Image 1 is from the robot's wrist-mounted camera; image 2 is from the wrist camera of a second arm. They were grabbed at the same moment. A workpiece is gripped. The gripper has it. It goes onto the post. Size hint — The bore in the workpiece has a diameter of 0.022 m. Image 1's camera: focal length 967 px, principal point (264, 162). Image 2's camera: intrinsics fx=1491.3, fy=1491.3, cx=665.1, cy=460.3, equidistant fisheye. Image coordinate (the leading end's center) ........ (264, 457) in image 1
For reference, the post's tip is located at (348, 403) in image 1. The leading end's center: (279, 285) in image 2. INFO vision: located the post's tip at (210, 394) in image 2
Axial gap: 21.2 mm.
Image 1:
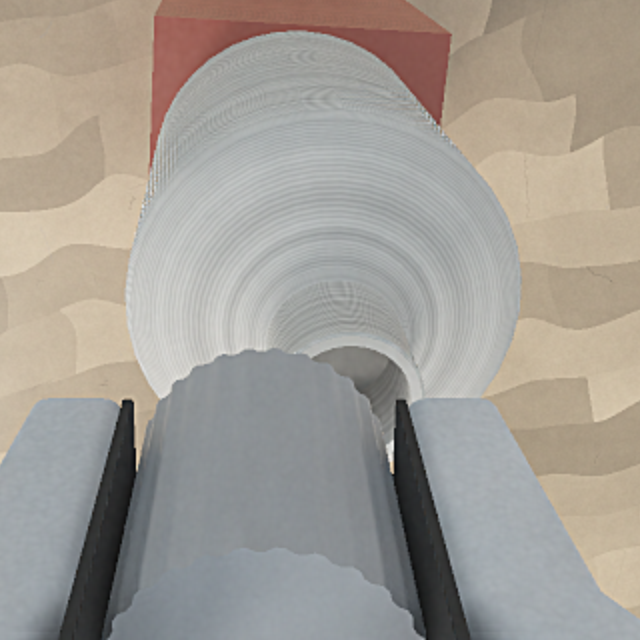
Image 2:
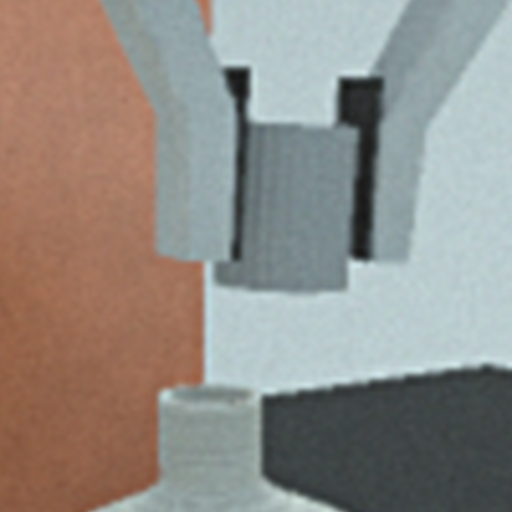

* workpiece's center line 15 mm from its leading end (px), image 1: (264, 552)
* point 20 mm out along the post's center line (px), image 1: (371, 499)
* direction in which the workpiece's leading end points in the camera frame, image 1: [0.00, -0.29, 0.96]
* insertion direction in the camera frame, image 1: [-0.04, -0.29, 0.96]
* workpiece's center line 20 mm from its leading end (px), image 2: (286, 180)
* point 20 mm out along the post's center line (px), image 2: (210, 290)
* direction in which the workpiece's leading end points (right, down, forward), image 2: [-0.09, 0.97, 0.21]
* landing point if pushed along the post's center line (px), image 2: (278, 394)
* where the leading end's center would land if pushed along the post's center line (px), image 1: (257, 360)
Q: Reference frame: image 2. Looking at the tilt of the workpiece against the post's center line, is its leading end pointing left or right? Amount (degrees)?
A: left, 2°
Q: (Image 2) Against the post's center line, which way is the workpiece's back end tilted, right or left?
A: right
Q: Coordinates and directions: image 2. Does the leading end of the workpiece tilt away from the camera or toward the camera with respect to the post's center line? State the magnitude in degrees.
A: toward, 1°
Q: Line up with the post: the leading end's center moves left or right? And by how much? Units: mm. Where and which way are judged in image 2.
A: left, 13.4 mm
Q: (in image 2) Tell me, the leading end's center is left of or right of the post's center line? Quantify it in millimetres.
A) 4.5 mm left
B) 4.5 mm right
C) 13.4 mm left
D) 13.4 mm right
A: D
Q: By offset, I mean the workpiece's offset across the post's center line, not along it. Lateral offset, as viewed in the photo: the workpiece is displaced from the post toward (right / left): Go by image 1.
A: Left
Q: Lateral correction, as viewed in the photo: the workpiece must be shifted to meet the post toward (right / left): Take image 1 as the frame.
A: Right
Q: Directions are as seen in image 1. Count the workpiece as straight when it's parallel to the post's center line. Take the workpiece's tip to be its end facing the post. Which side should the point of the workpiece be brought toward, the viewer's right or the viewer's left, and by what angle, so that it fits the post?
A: The viewer's left, 2°
